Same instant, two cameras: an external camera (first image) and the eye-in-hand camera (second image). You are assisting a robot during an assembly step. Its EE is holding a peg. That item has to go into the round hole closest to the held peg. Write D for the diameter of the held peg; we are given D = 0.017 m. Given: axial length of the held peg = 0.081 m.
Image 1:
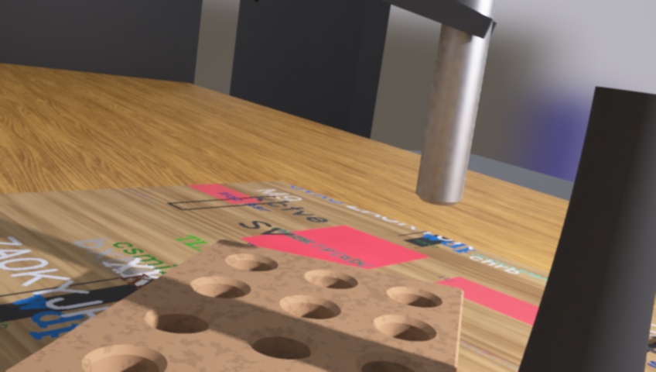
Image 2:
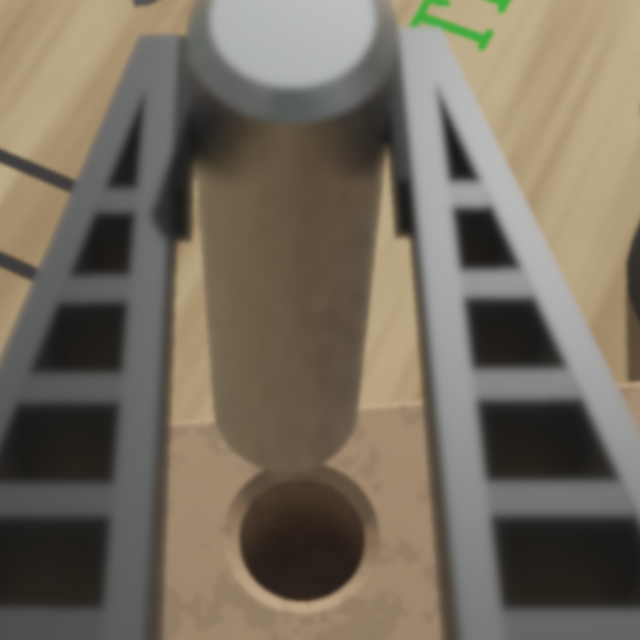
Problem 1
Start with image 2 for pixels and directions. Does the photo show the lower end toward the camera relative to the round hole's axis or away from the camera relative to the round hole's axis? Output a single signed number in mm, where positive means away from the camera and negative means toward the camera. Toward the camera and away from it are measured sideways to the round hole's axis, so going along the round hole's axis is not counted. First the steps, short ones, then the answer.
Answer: Image 2: lower end at (285, 410), round hole at (301, 535)
Image 1: lower end at (437, 200), round hole at (414, 296)
Let g be the gap along the axis, d the offset away from image 2's camera, and s the offset to the right in image 2
s ≈ 0.1 mm
In image 2 it looks 14.4 mm out along the axis: 0.33 g + 0.95 d = 14.4
In image 1 it looks 35.8 mm out along the axis: 0.95 g - 0.32 s = 35.8
Solving: g = 37.7 mm, d = 2.1 mm
Answer: 2.1

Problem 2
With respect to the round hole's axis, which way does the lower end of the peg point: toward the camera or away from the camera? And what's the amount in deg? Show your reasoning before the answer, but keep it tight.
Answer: Lower end at (285, 410)
50 mm back along its center line: (288, 204)
If it were straight, that would be at (259, 202)
The difference has a component of 5.7 px toward the camera
At about 9.29 px/mm, that's 5.7 / 9.29 = 0.6 mm
Its tail end leans asin(0.6 / 50) = 1° that way, so its lower end points away from the camera
Answer: 1° away

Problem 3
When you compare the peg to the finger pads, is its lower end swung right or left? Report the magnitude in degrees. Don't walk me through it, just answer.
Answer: 1° left

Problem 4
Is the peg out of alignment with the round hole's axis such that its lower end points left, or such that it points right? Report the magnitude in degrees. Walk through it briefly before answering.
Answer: Lower end at (285, 410)
50 mm back along its center line: (288, 204)
If it were straight, that would be at (259, 202)
The difference has a component of 29.2 px right
At about 10.68 px/mm, that's 29.2 / 10.68 = 2.7 mm
Its tail end leans asin(2.7 / 50) = 3° that way, so its lower end points left
Answer: 3° left
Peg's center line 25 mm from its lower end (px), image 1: (448, 133)
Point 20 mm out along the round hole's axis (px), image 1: (423, 246)
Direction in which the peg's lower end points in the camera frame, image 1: [-0.12, 0.96, 0.24]
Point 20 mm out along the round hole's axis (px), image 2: (294, 482)
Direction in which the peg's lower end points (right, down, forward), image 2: [0.07, 0.52, 0.85]
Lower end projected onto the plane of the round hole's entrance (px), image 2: (299, 518)
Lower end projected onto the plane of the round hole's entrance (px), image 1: (420, 298)

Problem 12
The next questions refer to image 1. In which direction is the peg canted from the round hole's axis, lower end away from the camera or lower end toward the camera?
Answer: Away

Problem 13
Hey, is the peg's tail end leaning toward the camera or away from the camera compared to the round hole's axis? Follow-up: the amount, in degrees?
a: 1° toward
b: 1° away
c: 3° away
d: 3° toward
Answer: d
